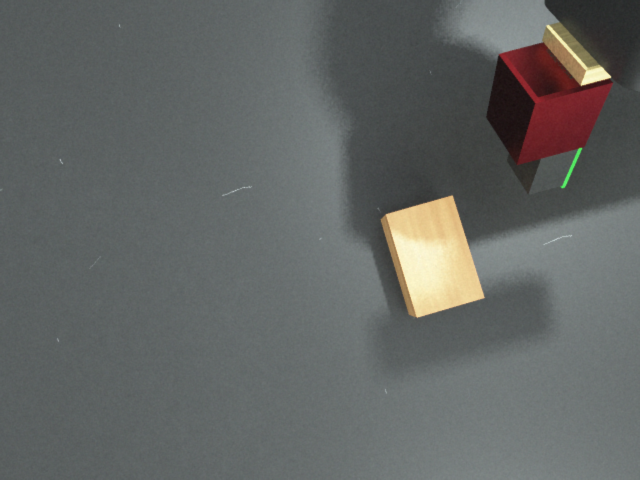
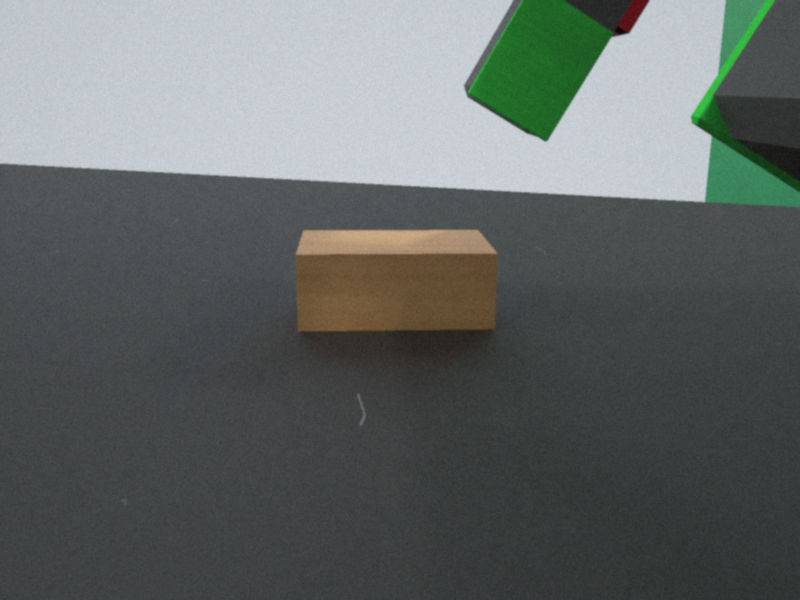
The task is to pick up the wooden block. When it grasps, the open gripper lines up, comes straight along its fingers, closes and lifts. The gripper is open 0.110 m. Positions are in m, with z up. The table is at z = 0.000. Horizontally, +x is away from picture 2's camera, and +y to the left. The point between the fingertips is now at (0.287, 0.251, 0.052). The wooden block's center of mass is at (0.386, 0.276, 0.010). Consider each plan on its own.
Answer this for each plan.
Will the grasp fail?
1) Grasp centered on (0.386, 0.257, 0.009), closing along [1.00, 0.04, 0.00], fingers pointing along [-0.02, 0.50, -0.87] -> No
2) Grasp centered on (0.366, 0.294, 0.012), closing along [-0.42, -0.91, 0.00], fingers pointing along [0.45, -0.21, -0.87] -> Yes
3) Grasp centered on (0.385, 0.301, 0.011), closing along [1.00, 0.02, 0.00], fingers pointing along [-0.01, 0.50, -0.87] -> No
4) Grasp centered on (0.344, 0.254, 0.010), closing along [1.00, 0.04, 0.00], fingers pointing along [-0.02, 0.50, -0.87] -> Yes
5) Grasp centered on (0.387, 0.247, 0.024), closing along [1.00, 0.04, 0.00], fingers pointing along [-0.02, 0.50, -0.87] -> Yes
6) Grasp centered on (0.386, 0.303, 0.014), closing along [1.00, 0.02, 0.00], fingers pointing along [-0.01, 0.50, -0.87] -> No
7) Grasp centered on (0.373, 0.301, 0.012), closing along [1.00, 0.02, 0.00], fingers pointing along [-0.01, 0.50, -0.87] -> No
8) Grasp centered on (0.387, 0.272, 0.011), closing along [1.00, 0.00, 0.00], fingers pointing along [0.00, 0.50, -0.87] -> No
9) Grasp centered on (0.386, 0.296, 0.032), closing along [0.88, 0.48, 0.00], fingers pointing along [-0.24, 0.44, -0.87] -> Yes
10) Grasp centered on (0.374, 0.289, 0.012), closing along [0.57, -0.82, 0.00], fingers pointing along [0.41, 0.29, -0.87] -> No
